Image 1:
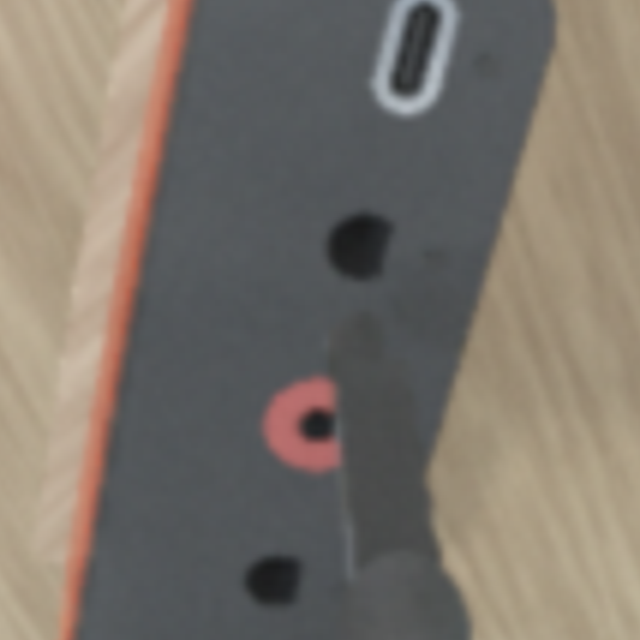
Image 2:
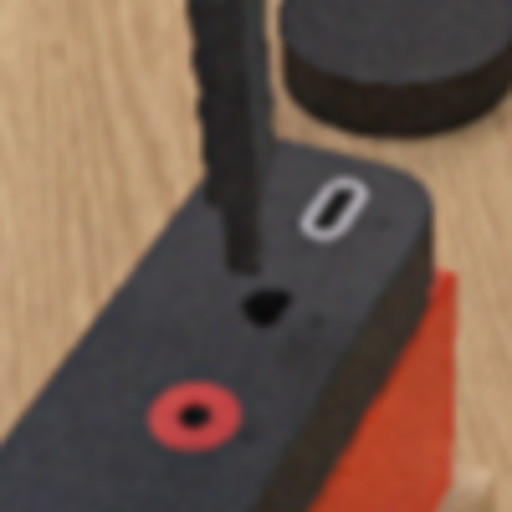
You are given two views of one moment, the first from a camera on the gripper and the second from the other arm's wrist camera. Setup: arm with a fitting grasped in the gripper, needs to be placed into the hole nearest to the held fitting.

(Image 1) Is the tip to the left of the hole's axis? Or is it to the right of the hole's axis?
left
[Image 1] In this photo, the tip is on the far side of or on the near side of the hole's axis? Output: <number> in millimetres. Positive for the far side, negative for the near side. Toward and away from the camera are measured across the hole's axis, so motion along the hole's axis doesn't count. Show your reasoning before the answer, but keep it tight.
Image 1: tip at (362, 340), hole at (363, 248)
Image 2: tip at (249, 259), hole at (268, 307)
Let g be the gap along the axis, d the offset away from image 1's camera, and s the offset to the right in image 1
s ≈ -1.2 mm
In image 1 it looks 7.5 mm out along the axis: 0.47 g + 0.88 d + 0.01 s = 7.5
In image 2 it looks 5.3 mm out along the axis: 0.73 g - 0.68 d - 0.1 s = 5.3
Solving: g = 10.0 mm, d = 3.2 mm
So: 3.2
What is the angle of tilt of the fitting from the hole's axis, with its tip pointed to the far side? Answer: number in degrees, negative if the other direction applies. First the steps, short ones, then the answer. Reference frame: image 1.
Tip at (362, 340)
30 mm back along its center line: (392, 567)
If it were straight, that would be at (392, 567)
The difference has a component of 0.0 px to the near side
At about 11.47 px/mm, that's 0.0 / 11.47 = 0.0 mm
Its tail end leans asin(0.0 / 30) = 0° that way
So: 0
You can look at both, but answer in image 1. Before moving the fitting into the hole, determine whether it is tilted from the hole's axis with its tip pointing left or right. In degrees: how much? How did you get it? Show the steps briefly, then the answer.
Tip at (362, 340)
30 mm back along its center line: (392, 567)
If it were straight, that would be at (392, 567)
The difference has a component of 0.0 px right
At about 14.75 px/mm, that's 0.0 / 14.75 = 0.0 mm
Its tail end leans asin(0.0 / 30) = 0° that way
So: 0°
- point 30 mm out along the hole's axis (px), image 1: (392, 444)
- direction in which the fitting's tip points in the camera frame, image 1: [-0.10, -0.47, 0.87]
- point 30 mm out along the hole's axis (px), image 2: (252, 95)
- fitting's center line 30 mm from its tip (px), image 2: (230, 31)
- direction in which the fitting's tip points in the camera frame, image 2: [0.04, 0.69, 0.73]
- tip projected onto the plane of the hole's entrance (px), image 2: (255, 325)
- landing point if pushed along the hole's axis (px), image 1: (354, 281)
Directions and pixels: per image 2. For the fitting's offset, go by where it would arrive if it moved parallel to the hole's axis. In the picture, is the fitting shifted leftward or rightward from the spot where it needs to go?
It's shifted leftward.
